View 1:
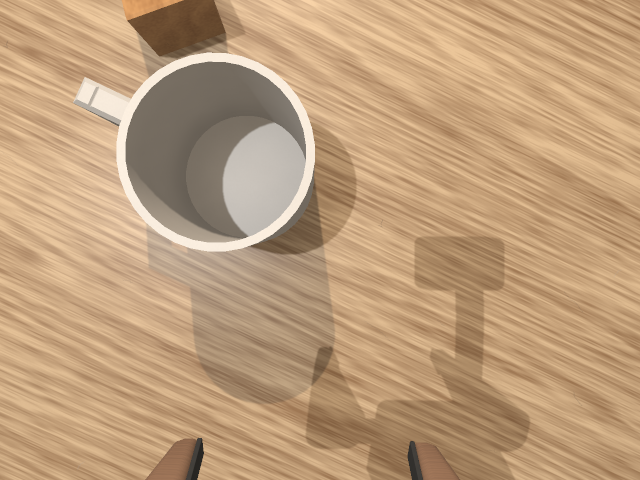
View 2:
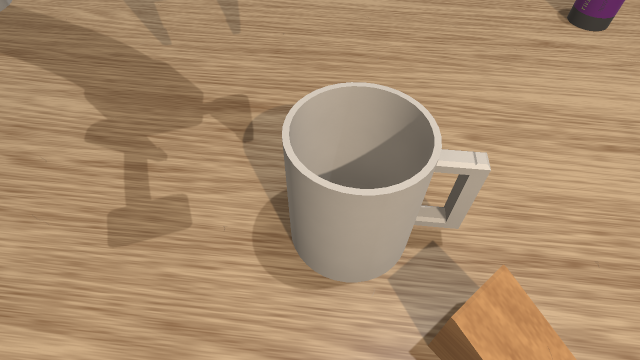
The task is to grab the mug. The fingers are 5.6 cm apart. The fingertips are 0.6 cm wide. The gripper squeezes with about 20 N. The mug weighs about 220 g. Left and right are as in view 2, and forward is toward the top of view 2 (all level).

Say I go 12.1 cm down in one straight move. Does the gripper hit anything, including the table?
No.
